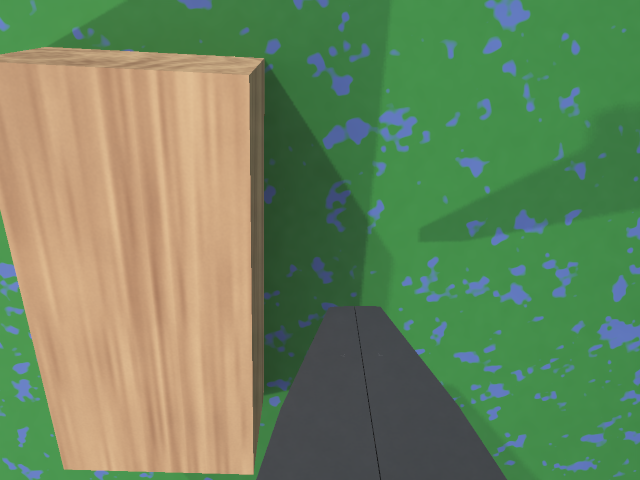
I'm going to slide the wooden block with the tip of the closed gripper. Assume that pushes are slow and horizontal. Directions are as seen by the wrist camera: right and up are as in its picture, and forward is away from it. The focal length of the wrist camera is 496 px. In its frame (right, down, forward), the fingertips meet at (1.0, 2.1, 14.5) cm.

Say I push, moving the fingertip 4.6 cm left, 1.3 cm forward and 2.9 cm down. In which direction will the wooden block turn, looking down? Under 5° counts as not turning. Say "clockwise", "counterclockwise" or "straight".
clockwise

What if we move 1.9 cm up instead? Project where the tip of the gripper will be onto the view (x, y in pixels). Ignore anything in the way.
(354, 246)

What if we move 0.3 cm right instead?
(363, 311)

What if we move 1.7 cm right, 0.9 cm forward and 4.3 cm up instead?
(407, 169)

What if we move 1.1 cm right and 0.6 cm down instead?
(391, 333)
